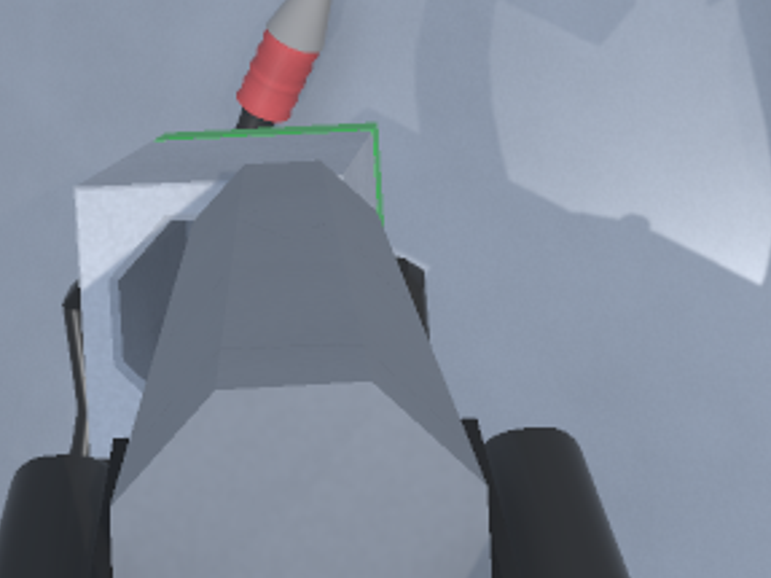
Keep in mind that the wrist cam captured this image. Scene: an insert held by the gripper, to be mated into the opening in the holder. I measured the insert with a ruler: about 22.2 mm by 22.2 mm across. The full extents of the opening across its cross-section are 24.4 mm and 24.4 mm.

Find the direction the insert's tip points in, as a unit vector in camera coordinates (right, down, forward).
[-0.03, 0.02, 1.00]

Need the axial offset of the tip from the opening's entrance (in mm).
5.0 mm

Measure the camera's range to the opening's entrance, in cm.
20.8 cm

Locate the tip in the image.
[287, 254]

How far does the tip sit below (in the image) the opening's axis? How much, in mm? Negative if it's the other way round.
-9.2

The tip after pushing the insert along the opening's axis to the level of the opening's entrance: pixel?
[292, 246]

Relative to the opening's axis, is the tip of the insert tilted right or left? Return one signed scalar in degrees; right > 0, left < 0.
-8

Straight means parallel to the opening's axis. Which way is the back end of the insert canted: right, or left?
It's canted right.

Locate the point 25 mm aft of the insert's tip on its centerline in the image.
[289, 298]

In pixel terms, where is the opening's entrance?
[214, 319]
